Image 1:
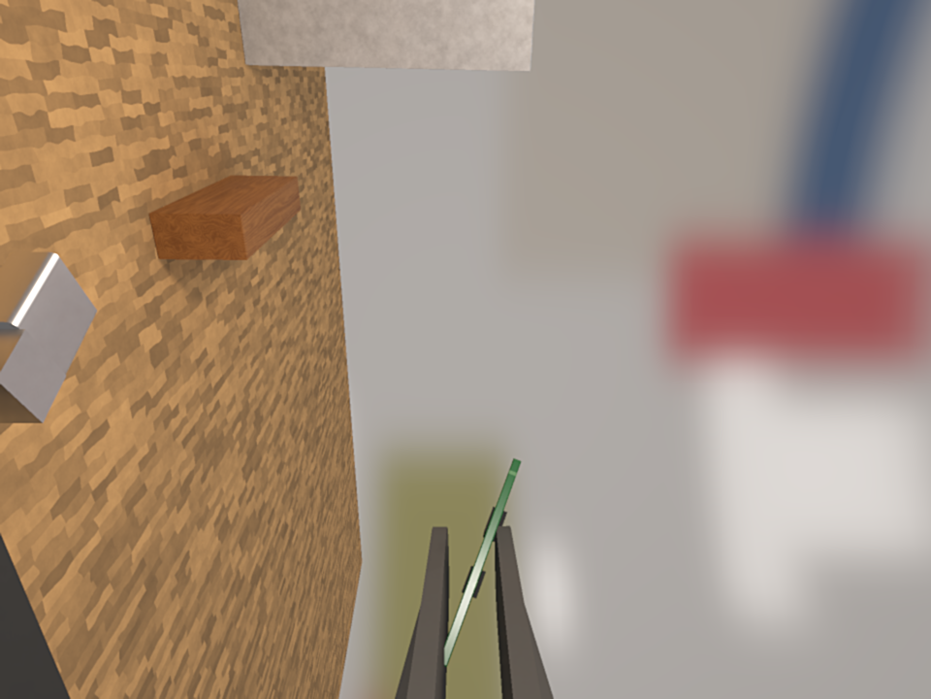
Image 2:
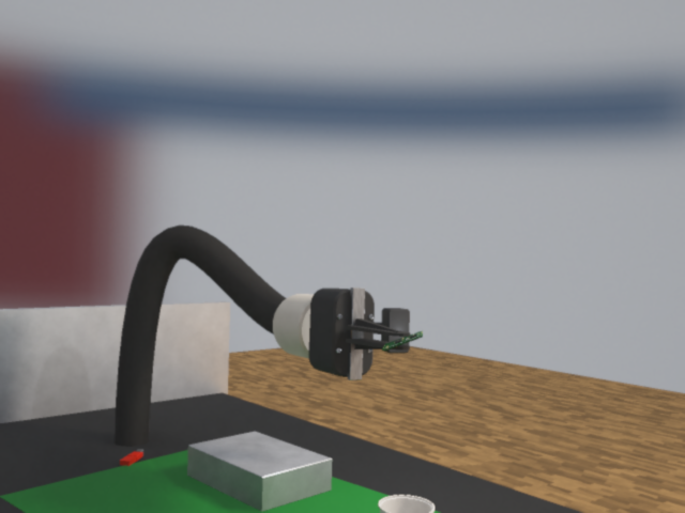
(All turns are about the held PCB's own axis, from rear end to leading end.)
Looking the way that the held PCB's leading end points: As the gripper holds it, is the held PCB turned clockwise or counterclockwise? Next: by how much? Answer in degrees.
22° clockwise
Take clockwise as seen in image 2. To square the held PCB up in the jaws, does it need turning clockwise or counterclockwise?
clockwise
